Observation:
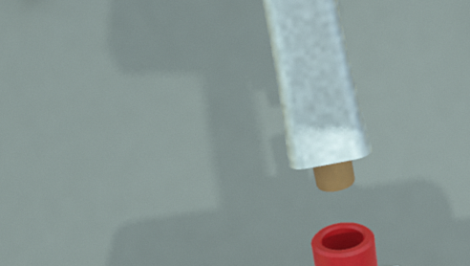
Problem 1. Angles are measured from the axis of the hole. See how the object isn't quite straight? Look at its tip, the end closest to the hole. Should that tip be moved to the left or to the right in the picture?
Left
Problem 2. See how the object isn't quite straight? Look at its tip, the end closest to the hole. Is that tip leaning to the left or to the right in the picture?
Right
